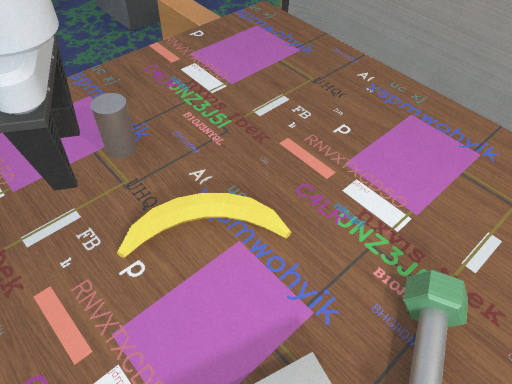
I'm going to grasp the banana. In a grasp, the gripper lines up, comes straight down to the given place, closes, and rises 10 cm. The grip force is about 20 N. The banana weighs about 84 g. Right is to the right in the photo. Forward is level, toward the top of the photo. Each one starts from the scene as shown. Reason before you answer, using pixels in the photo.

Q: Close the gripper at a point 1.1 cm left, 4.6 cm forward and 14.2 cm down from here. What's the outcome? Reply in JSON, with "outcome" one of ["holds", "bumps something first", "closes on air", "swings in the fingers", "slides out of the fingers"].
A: Open fingertips: [112, 204] and [112, 239]
Their height above the table: 0.9 cm
Way in: clear.
Between the pads: nothing. They close 0.5 cm to the side of it.
Answer: {"outcome": "closes on air"}

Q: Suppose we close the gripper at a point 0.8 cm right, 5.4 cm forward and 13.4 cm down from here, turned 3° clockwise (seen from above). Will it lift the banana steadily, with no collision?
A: Open fingertips: [130, 194] and [129, 229]
Their height above the table: 1.7 cm
Way in: a finger hits the banana at [135, 227].
Answer: No.

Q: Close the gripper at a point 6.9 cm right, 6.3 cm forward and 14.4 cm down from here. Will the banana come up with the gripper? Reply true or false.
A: Open fingertips: [186, 195] and [192, 229]
Their height above the table: 0.7 cm
Way in: clear.
The fingers overlap it by 1.9 cm from their tips.
Width at the pads: 3.0 cm
Once gripped, the pads press on it head-on.
Weight: about 84 g
Center of mass: [203, 214], 1.8 cm horizontally from the middle of where it's gripped
The pads can hold that.
Answer: true

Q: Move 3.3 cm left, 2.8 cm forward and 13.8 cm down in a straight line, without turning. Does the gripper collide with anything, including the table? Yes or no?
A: Path of the gripper's tip: [68, 159] to [85, 232]
Height above the table: 15.1 cm to 1.3 cm
Nothing is in the way.
Answer: No

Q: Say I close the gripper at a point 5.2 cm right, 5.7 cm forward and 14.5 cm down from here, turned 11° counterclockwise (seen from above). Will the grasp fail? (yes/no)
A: Open fingertips: [167, 200] and [180, 232]
Their height above the table: 0.6 cm
Way in: clear.
The fingers overlap it by 2.0 cm from their tips.
Width at the pads: 3.0 cm
Once gripped, the pads press on it about 5° from head-on.
Weight: about 84 g
Center of mass: [203, 214], 3.3 cm horizontally from the middle of where it's gripped
The pads can hold that.
Answer: no

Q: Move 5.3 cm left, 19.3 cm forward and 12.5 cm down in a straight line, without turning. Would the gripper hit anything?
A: Path of the gripper's tip: [68, 159] to [102, 119]
Height above the table: 15.1 cm to 2.6 cm
After 15.3 cm, a finger hits the solid steel cylinder at [99, 113].
Answer: Yes
